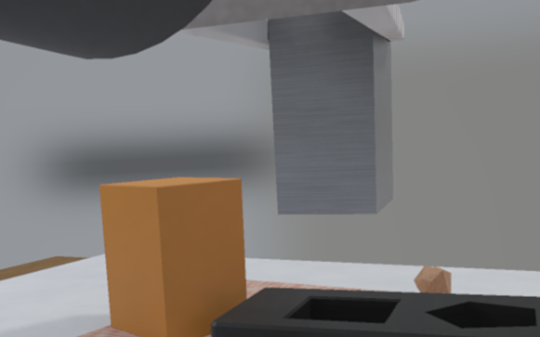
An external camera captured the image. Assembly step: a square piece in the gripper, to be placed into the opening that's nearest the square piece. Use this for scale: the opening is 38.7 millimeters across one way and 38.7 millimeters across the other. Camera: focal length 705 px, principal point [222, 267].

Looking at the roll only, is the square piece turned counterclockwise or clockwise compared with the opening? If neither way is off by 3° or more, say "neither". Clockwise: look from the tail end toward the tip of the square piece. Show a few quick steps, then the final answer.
Across its tip, its midline runs from [292, 206] to [385, 205]
Matched to the opening, that would run from [292, 206] to [385, 205]
So it's rolled about 0°
Final answer: neither

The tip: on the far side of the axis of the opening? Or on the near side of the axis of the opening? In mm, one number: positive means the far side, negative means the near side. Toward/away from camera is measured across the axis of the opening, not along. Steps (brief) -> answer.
Tip at [337, 206], opening at [343, 308]
Gap along the axis ≈ 42.2 mm
Pushed straight in, it lands at [339, 307]
Its miss has a component of 0.7 px to the far side
Scale that way ≈ 0.59 px/mm
Offset = 0.7 / 0.59 = 1.2 mm
Final answer: 1.2

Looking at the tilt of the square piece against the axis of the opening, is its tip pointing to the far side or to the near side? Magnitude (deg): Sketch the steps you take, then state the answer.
If it were straight, the square piece would be seen about 84° from end-on
It's seen about 81° from end-on
Its tail end leans 84 - 81 = 3° to the near side, so its tip points to the far side
Final answer: far side, 3°

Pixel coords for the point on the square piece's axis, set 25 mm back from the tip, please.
[335, 144]

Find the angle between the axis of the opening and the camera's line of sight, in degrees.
76°

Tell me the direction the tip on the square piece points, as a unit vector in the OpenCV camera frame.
[0.07, 0.97, 0.23]

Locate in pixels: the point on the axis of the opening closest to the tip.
[341, 206]

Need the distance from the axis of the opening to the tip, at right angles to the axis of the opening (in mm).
2.0 mm
